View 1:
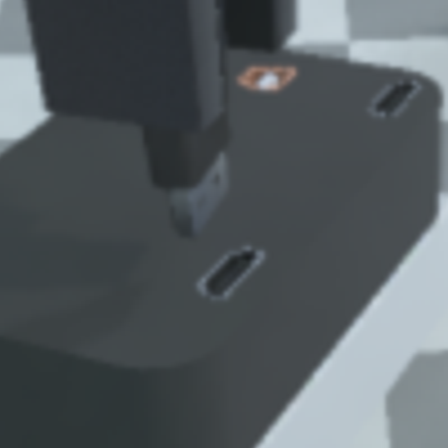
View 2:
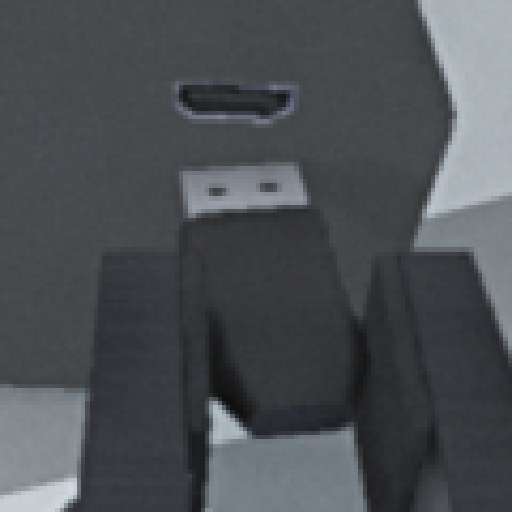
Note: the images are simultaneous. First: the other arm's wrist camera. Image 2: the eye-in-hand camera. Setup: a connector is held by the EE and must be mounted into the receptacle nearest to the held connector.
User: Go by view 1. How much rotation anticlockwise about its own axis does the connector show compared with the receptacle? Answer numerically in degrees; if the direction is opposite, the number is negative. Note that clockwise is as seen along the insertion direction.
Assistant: 6
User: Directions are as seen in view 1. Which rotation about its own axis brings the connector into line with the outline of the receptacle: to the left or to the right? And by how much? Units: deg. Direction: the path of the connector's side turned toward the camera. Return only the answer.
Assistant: 6° left
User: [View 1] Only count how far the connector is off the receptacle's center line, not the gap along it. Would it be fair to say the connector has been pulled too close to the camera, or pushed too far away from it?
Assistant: pushed
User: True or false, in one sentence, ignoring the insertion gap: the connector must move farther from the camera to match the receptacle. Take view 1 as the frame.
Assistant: False, it must not move farther from the camera.
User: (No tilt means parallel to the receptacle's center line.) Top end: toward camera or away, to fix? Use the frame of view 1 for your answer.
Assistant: away
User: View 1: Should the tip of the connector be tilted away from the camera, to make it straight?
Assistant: No
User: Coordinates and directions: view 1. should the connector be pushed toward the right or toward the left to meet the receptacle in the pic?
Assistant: toward the right
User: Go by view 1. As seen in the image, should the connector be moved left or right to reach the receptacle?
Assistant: Right
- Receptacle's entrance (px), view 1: (229, 272)
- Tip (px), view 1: (198, 212)
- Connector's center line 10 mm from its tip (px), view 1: (190, 155)
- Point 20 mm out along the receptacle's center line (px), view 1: (220, 155)
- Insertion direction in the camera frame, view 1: [0.03, 0.75, 0.66]
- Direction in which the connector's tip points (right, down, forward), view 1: [0.07, 0.69, 0.72]
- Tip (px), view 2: (236, 180)
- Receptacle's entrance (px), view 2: (233, 101)
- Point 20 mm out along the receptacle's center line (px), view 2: (249, 210)
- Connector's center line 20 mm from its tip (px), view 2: (268, 299)
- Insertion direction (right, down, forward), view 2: [-0.03, -0.70, 0.72]
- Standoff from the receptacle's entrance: 10 mm
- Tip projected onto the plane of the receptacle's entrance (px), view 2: (229, 129)
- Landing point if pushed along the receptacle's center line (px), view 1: (204, 267)
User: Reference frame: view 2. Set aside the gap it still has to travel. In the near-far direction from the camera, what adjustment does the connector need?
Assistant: Move it nearer the camera.
